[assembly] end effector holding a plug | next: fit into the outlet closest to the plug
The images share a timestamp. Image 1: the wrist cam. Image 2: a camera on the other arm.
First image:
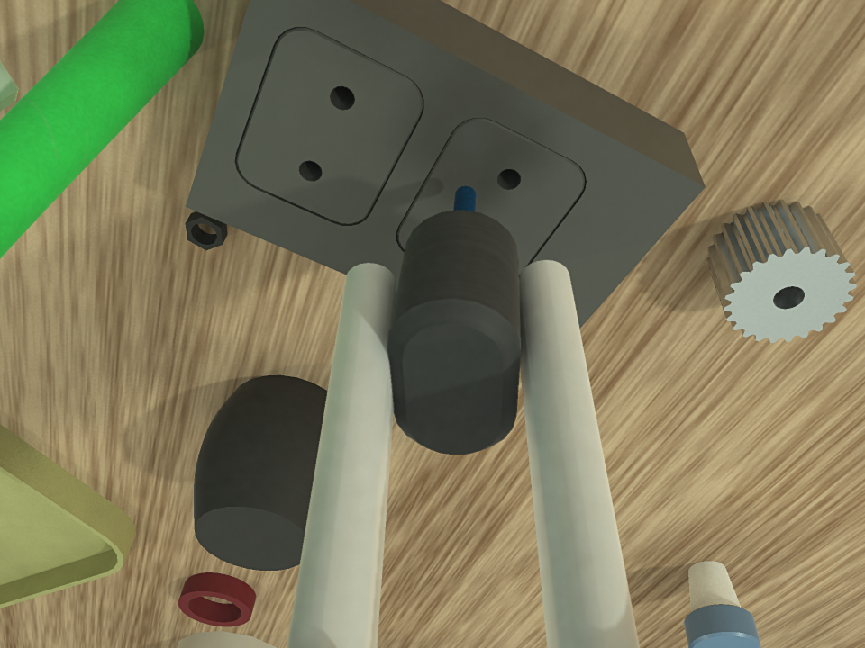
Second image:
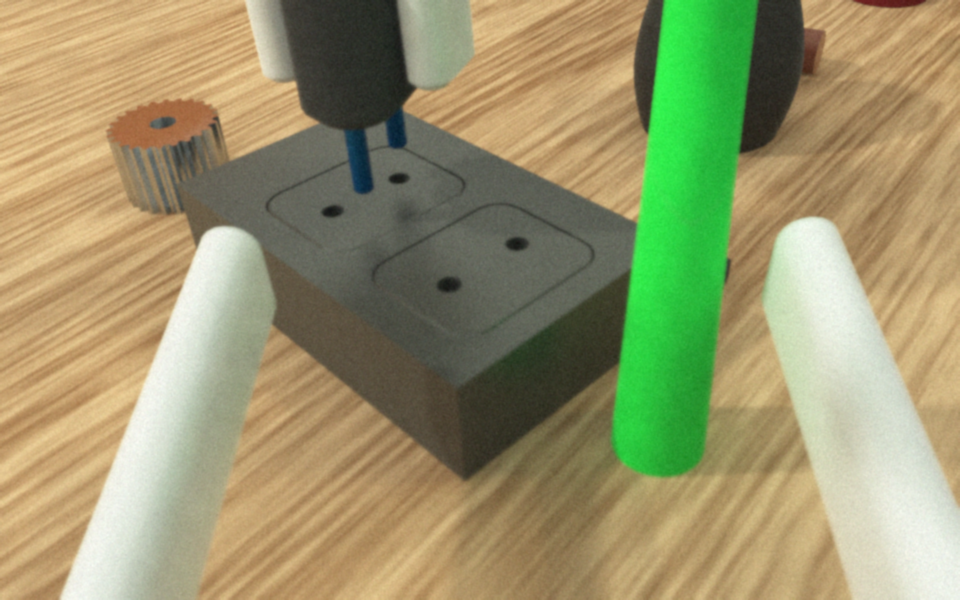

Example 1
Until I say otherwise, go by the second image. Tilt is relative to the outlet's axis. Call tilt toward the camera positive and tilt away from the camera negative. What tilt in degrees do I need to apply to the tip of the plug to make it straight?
+2°
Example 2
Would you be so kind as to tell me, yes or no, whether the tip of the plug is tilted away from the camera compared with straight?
Yes
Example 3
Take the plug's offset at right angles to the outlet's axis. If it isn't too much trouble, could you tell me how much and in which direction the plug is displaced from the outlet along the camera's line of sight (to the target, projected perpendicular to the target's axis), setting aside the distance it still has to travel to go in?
1.8 mm toward the camera
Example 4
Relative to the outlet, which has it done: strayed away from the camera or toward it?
toward
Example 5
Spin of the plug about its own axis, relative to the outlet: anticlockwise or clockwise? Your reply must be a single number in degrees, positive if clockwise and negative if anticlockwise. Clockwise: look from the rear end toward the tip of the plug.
-28
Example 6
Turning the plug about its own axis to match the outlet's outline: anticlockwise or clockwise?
clockwise
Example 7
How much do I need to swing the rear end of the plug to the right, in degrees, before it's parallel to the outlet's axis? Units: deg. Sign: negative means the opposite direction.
+1
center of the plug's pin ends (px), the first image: (465, 232)
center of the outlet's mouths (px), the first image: (487, 212)
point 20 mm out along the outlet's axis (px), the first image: (485, 266)
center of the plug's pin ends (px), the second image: (381, 166)
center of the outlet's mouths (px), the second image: (366, 194)
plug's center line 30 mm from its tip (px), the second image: (363, 38)
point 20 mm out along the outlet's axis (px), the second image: (354, 114)
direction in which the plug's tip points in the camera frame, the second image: [0.05, 0.76, 0.65]
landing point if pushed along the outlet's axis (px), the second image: (385, 196)
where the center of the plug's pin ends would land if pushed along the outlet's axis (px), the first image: (467, 213)
